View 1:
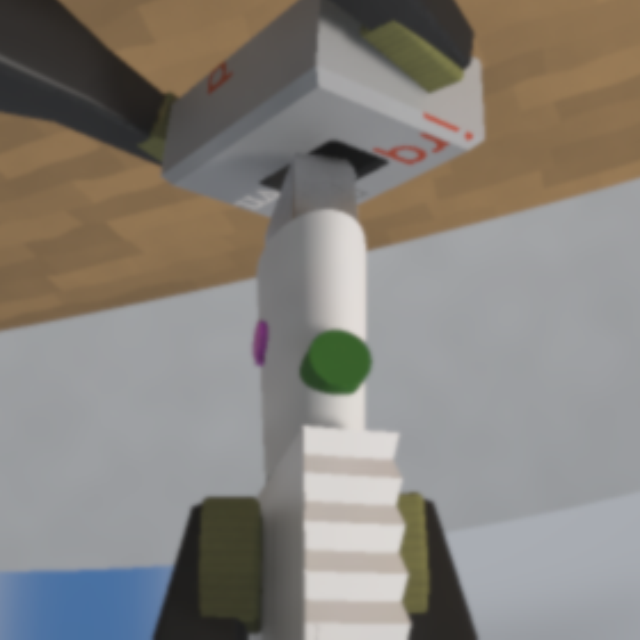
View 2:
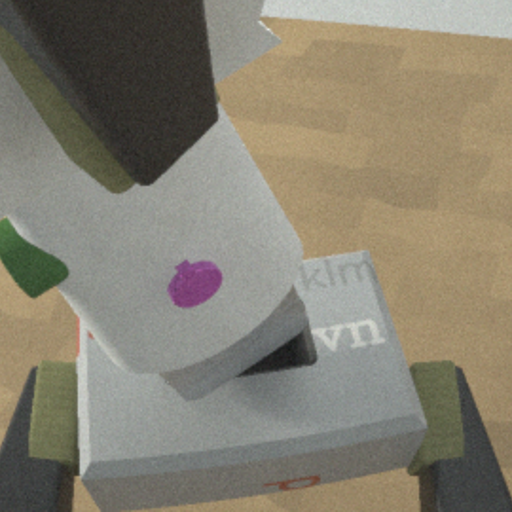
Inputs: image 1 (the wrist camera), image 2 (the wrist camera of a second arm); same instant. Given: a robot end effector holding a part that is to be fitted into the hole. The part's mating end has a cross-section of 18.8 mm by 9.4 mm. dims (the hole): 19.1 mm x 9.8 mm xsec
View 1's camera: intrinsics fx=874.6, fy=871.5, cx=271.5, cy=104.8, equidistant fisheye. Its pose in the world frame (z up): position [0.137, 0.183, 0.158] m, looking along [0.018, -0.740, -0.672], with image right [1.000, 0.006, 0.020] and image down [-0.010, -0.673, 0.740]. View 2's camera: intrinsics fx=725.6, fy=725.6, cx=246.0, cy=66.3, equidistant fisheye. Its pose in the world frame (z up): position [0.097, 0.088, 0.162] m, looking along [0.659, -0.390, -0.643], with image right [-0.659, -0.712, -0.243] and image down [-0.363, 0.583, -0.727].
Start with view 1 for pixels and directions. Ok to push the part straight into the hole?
Not yet. Tilt the part's back end 4° left and 14° to the far side, pivoting on its tip. Twist it 22° clockwise, as seen from its back end. Shift the part 2.1 mm right and 1.8 mm to the far side. Then push it straight in.
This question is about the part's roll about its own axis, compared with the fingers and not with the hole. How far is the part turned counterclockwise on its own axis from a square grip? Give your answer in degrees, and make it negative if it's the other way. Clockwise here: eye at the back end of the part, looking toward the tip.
-15
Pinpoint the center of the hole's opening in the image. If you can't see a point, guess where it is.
[322, 173]
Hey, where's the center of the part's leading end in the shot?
[307, 189]
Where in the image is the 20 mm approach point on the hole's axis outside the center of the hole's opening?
[315, 291]
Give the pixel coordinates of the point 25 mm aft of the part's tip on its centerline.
[310, 328]
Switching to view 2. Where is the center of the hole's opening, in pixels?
[236, 340]
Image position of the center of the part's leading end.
[236, 343]
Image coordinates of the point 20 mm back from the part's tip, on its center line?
[187, 273]
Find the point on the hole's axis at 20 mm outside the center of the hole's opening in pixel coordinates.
[229, 254]
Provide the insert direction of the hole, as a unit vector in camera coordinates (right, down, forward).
[0.03, 0.80, 0.61]
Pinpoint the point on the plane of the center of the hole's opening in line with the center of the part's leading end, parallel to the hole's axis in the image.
[237, 357]
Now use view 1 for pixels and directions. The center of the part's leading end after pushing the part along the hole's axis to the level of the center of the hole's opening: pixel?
[309, 167]
